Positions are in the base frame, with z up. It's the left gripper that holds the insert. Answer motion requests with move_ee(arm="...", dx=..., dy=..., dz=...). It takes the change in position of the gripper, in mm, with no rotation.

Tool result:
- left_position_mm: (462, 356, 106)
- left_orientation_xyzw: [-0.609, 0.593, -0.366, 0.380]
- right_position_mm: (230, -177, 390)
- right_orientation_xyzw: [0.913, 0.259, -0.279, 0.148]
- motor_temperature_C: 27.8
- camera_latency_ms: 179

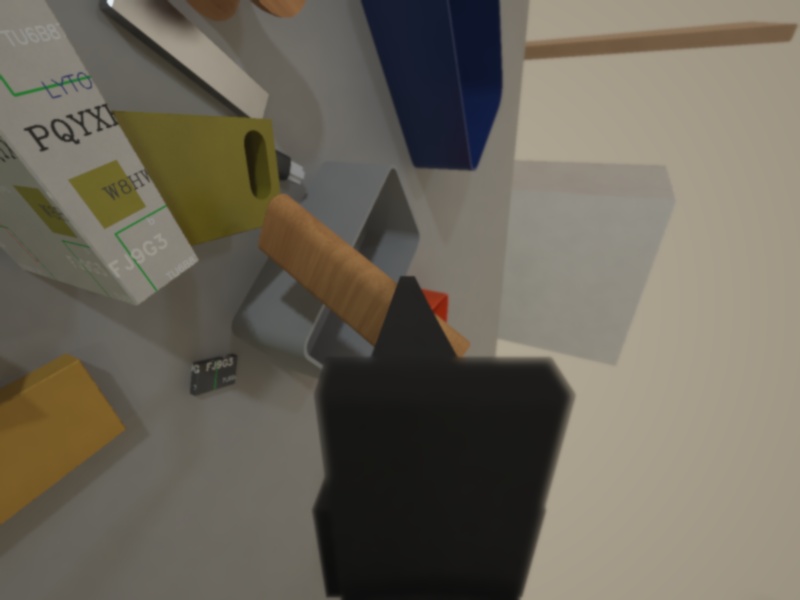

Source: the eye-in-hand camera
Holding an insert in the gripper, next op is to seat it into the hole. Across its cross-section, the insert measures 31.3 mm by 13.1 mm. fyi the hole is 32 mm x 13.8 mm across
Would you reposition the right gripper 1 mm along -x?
move_ee(arm="right", dx=-1, dy=0, dz=0)
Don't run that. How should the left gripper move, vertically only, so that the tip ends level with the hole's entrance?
move_ee(arm="left", dx=0, dy=0, dz=-19)
